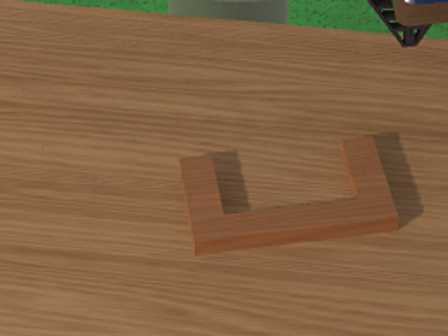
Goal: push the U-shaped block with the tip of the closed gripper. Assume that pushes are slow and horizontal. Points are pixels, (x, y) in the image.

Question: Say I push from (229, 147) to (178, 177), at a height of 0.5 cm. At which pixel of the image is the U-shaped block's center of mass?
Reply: (289, 204)

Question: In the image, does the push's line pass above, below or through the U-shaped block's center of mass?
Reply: Above it

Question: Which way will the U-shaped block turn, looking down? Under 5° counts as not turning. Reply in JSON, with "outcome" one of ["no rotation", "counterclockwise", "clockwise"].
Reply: {"outcome": "counterclockwise"}
